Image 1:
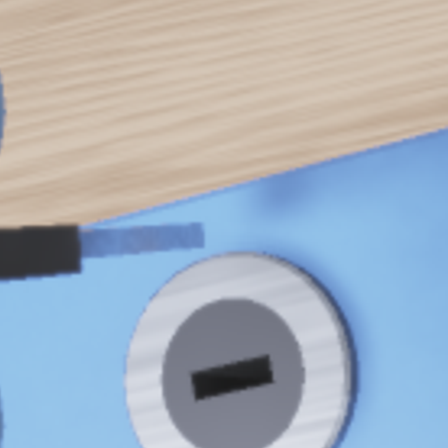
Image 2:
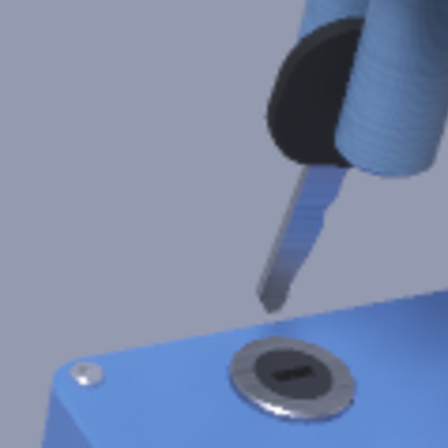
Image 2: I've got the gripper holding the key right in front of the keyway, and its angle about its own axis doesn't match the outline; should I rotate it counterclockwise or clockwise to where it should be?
Rotate it 11° counterclockwise.
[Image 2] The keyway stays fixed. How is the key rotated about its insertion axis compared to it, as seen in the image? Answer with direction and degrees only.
clockwise 11 degrees
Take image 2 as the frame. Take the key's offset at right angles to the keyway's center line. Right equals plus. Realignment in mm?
6.0 mm
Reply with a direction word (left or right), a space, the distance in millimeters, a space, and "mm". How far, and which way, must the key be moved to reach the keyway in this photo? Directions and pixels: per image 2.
right 6.0 mm
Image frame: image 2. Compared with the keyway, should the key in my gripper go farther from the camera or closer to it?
It should go closer to the camera.
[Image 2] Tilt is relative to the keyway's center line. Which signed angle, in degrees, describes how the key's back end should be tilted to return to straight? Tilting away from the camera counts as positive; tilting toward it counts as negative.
+7°
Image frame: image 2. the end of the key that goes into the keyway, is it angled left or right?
left
